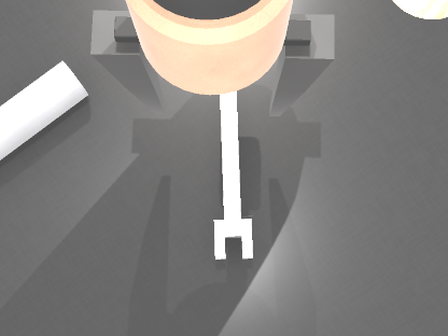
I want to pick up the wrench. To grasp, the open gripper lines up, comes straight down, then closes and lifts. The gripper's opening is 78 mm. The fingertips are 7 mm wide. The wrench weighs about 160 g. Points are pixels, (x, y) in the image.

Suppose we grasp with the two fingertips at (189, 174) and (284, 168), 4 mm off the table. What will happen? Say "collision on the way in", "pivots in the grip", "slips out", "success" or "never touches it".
success
